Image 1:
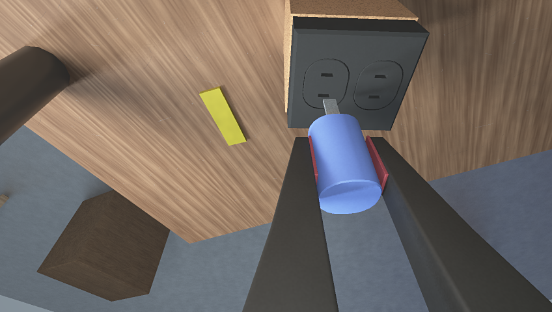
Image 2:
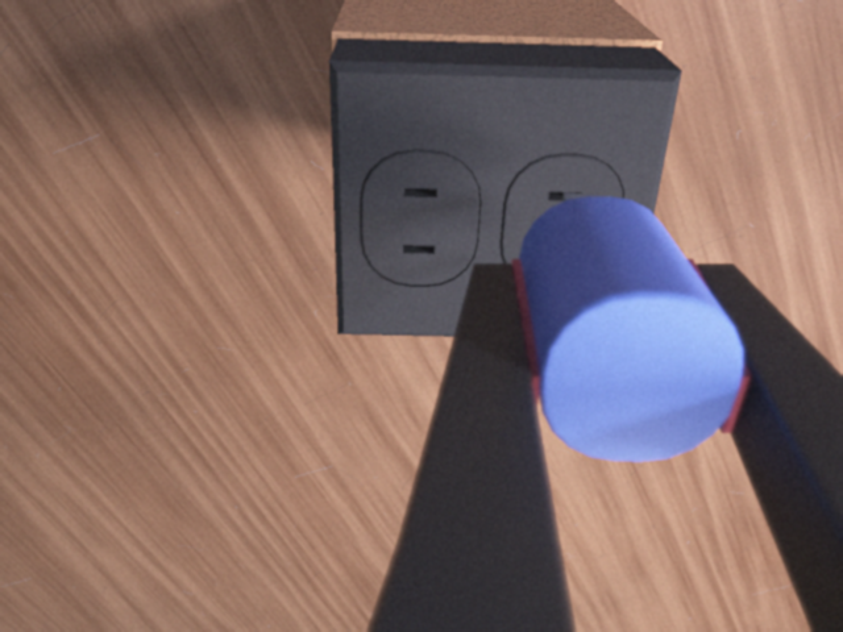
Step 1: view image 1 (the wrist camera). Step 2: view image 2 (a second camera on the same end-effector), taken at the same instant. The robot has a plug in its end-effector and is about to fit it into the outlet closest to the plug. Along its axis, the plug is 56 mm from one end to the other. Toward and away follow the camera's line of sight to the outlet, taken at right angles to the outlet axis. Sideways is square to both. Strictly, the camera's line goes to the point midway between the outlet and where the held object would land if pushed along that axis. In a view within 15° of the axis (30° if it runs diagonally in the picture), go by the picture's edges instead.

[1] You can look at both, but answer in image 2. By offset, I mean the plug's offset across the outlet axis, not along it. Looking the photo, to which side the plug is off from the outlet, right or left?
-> Right
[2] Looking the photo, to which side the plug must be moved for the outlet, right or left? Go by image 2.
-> Left
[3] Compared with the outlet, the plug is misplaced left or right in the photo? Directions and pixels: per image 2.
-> Right
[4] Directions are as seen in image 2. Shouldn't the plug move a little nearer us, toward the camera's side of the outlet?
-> No
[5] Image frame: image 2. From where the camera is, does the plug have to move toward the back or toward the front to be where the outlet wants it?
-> back
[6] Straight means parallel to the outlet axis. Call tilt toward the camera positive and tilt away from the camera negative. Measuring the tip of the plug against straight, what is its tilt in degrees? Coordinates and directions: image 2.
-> -6°
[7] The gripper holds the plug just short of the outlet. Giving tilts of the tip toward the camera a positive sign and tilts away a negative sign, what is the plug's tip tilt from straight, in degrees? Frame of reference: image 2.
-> -6°
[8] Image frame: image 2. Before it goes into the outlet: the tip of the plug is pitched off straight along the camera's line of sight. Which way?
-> Away from the lens
